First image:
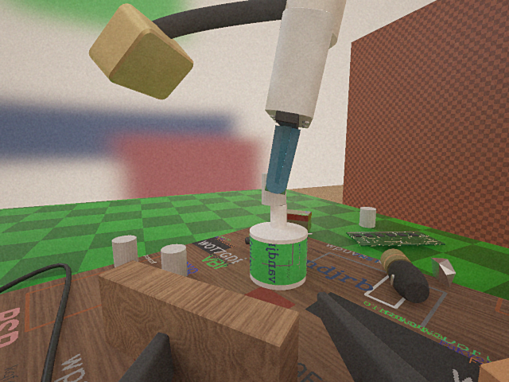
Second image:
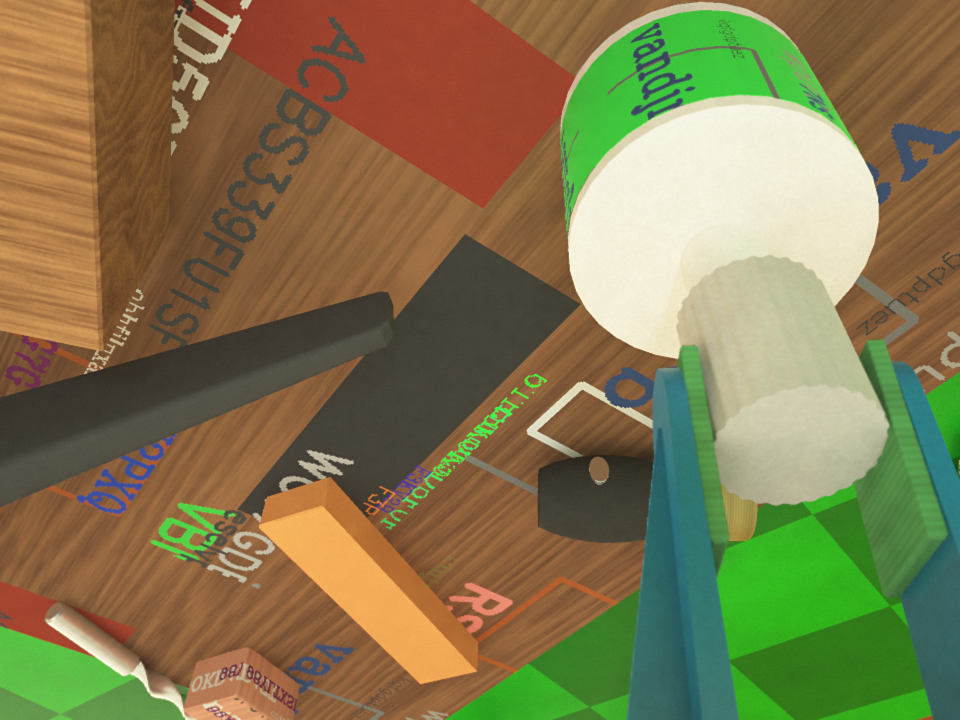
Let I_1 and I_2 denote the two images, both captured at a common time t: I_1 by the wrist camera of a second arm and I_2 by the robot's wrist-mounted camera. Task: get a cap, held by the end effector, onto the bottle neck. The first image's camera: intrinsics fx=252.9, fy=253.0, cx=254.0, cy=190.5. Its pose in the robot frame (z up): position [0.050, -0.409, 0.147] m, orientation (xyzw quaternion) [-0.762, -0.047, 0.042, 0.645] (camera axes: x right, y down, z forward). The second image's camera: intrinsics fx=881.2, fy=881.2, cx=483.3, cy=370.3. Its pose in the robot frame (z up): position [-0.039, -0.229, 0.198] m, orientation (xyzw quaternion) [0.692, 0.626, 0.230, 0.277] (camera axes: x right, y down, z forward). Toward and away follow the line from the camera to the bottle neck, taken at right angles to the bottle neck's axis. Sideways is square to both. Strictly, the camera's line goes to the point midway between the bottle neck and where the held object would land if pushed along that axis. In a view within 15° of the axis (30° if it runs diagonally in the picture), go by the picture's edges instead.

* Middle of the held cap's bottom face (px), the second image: (751, 316)

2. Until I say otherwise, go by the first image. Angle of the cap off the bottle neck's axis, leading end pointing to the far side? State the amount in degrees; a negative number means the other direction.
-1

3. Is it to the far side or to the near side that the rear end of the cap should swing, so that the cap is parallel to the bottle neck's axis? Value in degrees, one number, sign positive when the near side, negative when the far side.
1

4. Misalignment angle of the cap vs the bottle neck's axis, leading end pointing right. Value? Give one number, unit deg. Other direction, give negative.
0
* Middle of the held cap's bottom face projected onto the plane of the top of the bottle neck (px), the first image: (273, 203)
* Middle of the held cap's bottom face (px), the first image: (273, 203)
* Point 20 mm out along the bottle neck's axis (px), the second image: (778, 440)
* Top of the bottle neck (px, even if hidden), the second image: (747, 337)
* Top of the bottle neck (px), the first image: (278, 203)
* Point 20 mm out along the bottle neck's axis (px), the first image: (279, 179)
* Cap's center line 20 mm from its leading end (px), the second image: (787, 419)
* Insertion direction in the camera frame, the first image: [0.00, 0.99, 0.17]
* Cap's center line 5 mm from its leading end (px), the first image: (273, 197)

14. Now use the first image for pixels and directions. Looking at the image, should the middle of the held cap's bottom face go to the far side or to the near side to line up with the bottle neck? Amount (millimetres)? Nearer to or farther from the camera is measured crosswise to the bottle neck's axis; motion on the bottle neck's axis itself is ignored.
Near side, 0.3 mm

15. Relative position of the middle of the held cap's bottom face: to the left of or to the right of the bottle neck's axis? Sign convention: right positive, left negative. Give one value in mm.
-4.0

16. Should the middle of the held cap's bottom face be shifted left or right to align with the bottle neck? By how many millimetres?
Right, 4.0 mm
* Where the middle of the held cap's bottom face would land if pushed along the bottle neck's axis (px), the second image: (750, 314)

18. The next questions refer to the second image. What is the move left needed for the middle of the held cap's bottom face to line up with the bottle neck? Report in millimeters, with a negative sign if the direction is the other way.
1.3
